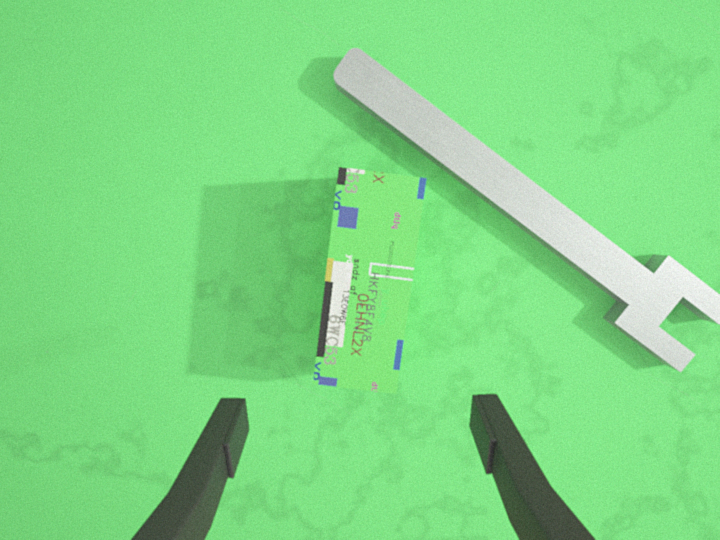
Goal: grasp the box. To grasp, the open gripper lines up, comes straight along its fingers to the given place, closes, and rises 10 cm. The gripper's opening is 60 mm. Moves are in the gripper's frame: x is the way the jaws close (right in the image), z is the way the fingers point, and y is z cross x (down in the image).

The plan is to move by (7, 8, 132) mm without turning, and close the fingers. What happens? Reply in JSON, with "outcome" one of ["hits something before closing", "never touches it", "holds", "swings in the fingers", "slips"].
{"outcome": "holds"}

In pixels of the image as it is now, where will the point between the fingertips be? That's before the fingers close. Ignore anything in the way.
(369, 266)

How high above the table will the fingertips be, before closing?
4 mm

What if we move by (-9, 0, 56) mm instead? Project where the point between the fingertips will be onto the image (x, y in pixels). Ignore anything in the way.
(335, 316)

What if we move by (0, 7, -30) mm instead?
(360, 531)

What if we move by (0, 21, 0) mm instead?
(360, 472)

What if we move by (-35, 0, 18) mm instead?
(245, 374)

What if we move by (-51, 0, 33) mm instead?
(208, 350)

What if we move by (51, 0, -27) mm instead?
(600, 490)

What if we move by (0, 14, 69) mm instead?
(358, 330)

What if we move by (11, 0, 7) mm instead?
(396, 394)
